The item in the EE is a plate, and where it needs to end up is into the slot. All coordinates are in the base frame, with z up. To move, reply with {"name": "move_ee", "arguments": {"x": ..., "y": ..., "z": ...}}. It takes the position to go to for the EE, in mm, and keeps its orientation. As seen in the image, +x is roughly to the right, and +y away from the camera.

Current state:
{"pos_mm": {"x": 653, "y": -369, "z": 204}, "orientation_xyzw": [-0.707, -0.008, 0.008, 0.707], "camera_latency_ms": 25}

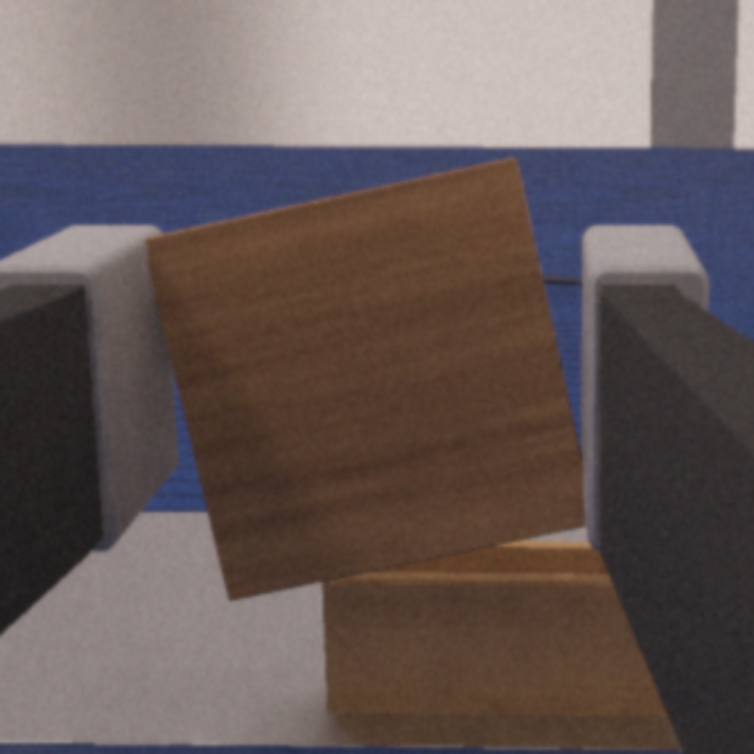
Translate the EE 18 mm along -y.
{"name": "move_ee", "arguments": {"x": 653, "y": -387, "z": 204}}
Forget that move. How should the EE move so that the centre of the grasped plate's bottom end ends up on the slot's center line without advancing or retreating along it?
{"name": "move_ee", "arguments": {"x": 663, "y": -355, "z": 204}}
